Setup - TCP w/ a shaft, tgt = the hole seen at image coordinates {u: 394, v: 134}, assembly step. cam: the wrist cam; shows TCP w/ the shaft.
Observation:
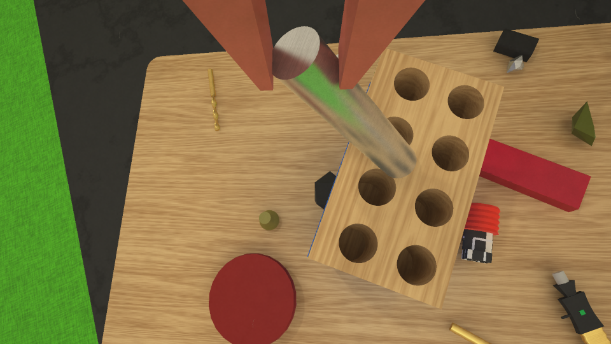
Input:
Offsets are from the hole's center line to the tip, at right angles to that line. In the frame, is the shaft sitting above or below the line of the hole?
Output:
Below
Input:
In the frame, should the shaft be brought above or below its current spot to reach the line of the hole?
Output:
Above
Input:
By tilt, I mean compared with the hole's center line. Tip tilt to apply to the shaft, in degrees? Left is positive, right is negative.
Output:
+31°
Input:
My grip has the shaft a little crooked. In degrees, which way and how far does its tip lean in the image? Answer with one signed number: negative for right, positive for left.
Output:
-31°
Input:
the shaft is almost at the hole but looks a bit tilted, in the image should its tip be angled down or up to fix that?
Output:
its tip should be angled up.
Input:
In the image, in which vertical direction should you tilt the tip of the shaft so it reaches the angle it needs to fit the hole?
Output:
Up
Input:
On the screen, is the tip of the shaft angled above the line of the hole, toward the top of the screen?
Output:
No
